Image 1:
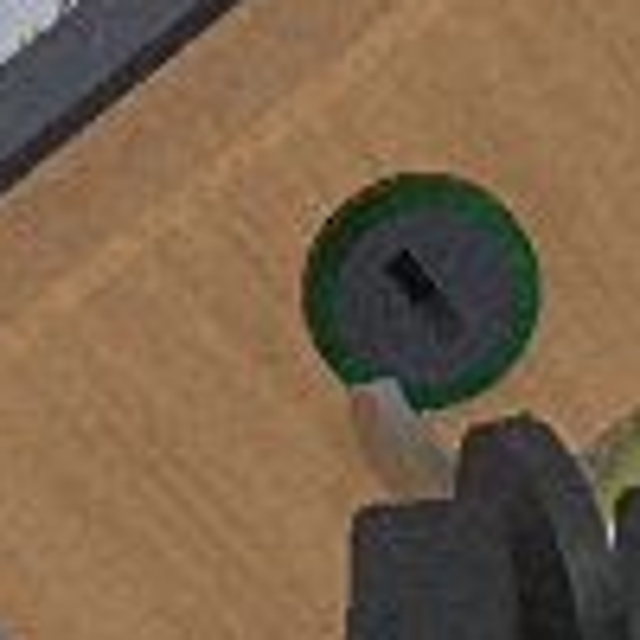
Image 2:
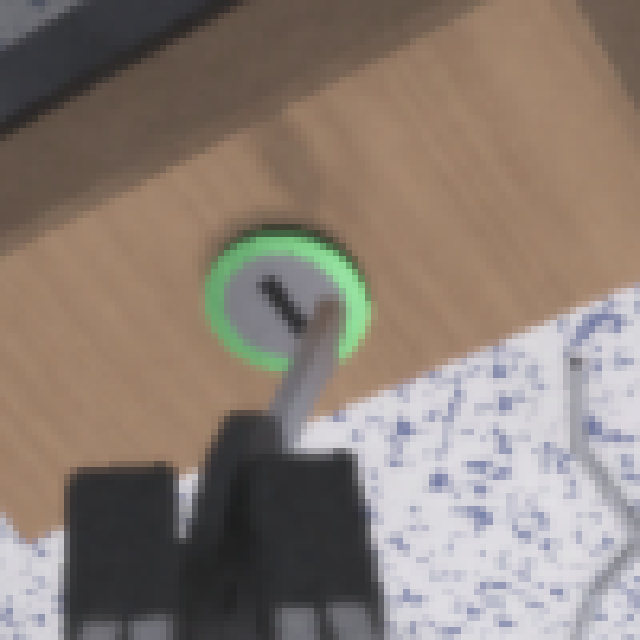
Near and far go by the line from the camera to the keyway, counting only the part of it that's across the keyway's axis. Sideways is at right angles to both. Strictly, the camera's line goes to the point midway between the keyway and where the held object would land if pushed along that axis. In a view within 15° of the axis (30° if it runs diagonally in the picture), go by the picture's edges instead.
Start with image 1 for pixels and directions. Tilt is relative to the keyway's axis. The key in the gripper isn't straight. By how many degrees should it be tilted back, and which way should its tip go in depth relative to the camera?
4°, tip away from the camera
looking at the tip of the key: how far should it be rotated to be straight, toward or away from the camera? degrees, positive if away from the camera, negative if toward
+4°
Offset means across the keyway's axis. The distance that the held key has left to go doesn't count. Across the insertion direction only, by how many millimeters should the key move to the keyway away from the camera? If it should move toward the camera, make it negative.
-1 mm
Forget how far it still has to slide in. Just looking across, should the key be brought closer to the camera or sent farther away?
closer
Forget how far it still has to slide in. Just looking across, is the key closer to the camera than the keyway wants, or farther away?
farther away
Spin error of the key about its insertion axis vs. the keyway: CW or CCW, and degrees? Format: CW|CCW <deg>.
CW 31
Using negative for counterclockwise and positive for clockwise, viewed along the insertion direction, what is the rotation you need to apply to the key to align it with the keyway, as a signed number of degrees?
-31°
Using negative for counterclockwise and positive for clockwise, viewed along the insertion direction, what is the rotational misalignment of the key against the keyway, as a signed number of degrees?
+31°
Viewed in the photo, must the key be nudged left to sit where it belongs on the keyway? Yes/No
No
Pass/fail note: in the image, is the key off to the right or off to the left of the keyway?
Off to the left
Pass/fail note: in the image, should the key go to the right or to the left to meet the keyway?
To the right
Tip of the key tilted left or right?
Left
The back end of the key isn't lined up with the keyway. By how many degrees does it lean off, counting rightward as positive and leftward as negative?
+5°
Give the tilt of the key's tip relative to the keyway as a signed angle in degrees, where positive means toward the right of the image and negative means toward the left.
-5°
